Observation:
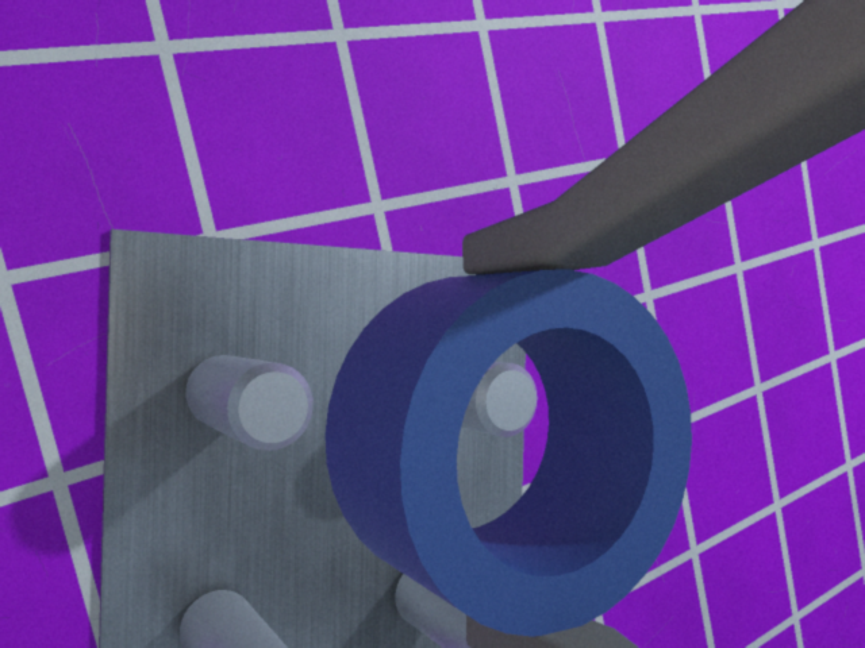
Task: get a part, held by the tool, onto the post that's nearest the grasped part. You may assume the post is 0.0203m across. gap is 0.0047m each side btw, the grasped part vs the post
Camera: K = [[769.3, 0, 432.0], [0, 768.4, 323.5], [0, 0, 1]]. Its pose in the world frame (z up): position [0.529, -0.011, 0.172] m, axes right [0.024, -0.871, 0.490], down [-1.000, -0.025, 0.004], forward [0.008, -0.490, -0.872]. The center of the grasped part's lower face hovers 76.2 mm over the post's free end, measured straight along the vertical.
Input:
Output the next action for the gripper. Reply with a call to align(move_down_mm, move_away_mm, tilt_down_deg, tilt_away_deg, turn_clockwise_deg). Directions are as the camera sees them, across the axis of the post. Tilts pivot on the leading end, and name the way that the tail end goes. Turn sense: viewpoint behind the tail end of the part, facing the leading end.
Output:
align(5.5, -2.7, -1, 0, 0)

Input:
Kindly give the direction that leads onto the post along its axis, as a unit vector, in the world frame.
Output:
[0.00, 0.00, -1.00]

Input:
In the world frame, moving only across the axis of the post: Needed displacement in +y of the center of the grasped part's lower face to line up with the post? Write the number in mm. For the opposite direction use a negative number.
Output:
4.1
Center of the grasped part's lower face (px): (466, 427)
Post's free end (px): (274, 407)
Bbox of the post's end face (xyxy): [238, 372, 307, 442]
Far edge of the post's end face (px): (306, 415)
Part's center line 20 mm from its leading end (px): (553, 449)
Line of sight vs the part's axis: 32.9°
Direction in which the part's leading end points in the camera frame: [-0.49, -0.02, 0.87]
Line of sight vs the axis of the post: 18.8°
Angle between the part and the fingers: 6.9°
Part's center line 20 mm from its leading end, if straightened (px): (553, 447)
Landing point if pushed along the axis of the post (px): (291, 387)
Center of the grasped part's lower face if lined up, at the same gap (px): (441, 460)
